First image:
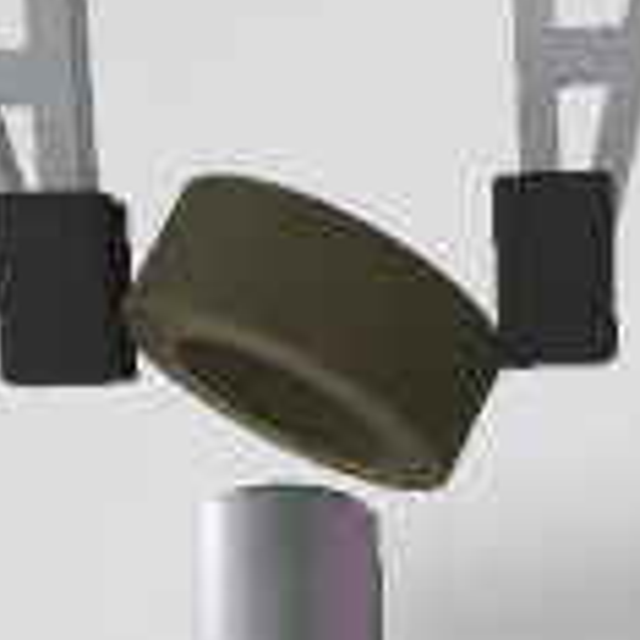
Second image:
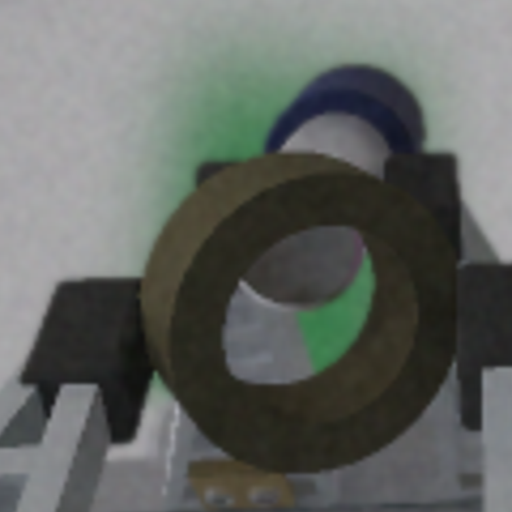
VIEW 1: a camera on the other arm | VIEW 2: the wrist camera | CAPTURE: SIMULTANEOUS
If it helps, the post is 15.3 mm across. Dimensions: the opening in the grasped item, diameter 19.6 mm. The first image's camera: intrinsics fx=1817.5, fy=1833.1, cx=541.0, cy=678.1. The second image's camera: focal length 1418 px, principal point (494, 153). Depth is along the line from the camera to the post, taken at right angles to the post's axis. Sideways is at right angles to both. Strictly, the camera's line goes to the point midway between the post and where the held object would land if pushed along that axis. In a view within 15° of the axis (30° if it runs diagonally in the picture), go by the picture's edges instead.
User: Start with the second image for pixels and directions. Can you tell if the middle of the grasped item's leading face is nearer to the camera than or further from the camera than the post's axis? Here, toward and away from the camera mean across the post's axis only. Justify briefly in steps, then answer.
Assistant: The second image: leading end at (284, 293), post at (292, 246)
The first image: leading end at (283, 402), post at (287, 512)
Let g be the gap along the axis, d the offset away from the second image's camera, and s the offset to the right in the second image
s ≈ 1.5 mm
In the second image it looks 4.6 mm out along the axis: 0.27 g + 0.96 d - 0.02 s = 4.6
In the first image it looks 8.9 mm out along the axis: 0.94 g + 0.27 d + 0.21 s = 8.9
Solving: g = 8.4 mm, d = 2.5 mm
Final answer: Further
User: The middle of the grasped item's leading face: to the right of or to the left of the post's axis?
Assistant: Right
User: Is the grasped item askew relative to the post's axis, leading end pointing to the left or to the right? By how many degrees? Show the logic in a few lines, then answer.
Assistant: Leading end at (284, 293)
10 mm back along its center line: (318, 321)
If it were straight, that would be at (269, 321)
The difference has a component of 43.2 px to the right
At about 10.48 px/mm, that's 43.2 / 10.48 = 4.1 mm
Its back end leans asin(4.1 / 10) = 24° that way, so its leading end points to the left
Final answer: Left, 24°
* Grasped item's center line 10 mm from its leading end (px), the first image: (336, 298)
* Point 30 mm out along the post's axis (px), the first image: (286, 183)
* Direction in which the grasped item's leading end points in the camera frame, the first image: [-0.42, 0.89, -0.18]
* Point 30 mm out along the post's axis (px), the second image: (246, 329)
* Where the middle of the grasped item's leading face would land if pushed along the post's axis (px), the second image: (295, 271)
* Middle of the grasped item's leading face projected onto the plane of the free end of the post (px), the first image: (283, 500)
